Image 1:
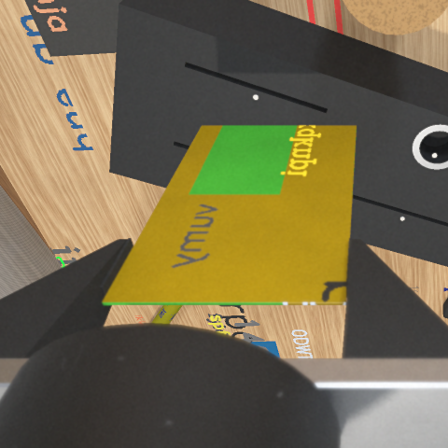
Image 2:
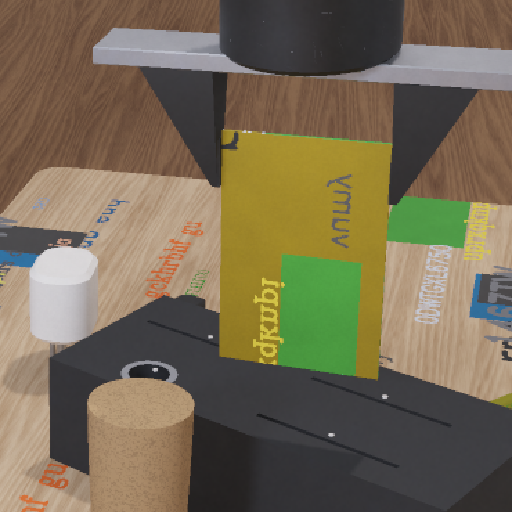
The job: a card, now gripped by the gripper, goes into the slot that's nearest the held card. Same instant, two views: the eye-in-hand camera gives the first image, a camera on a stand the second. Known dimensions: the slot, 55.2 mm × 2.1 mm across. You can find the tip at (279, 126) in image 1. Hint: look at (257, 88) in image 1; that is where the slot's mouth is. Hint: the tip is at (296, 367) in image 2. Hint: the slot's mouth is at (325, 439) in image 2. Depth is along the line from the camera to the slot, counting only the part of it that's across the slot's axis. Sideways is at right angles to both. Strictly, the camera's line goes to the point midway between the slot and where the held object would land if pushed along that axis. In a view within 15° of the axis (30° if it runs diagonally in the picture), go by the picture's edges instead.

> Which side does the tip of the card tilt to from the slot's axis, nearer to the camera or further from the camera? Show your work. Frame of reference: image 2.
Tip at (296, 367)
50 mm back along its center line: (301, 237)
If it were straight, that would be at (305, 235)
The difference has a component of 2.2 px nearer to the camera
At about 1.17 px/mm, that's 2.2 / 1.17 = 1.9 mm
Its tail end leans asin(1.9 / 50) = 2° that way, so its tip points further from the camera
=> Further

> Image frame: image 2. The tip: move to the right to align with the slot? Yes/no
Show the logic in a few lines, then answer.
Tip at (296, 367), slot at (325, 439)
Gap along the axis ≈ 25.1 mm
Pushed straight in, it lands at (292, 430)
Its miss has a component of 33.1 px to the left
Scale that way ≈ 2.98 px/mm
Offset = 33.1 / 2.98 = 11.1 mm
=> Yes

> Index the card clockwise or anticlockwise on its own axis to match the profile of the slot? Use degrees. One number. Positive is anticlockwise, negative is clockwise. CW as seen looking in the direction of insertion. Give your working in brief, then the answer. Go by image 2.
Across its tip, its midline runs from (223, 356) to (373, 378)
Matched to the slot, that would run from (233, 345) to (363, 390)
So it's rolled about 20° anticlockwise
=> -20

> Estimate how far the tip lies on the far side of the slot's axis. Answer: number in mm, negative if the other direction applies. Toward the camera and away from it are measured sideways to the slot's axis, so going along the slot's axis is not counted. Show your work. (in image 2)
Image 2: tip at (296, 367), slot at (325, 439)
Image 1: tip at (279, 126), slot at (257, 88)
Let g be the gap along the axis, d the offset away from image 2's camera, and s the offset to the right in image 2
s ≈ -11.1 mm
In image 2 it looks 23.9 mm out along the axis: 0.87 g + 0.5 d + 0.01 s = 23.9
In image 1 it looks 11.5 mm across the axis (right is positive): 0.61 d - 0.79 s = 11.5
Solving: g = 25.0 mm, d = 4.5 mm
=> 4.5
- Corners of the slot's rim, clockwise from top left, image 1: (186, 62), (326, 108), (325, 113), (185, 67)
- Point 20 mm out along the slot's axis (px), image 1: (247, 113)
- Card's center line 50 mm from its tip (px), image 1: (253, 209)
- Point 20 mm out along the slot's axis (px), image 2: (329, 389)
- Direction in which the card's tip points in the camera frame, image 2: [0.09, 0.89, 0.44]
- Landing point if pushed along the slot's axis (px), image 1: (289, 94)
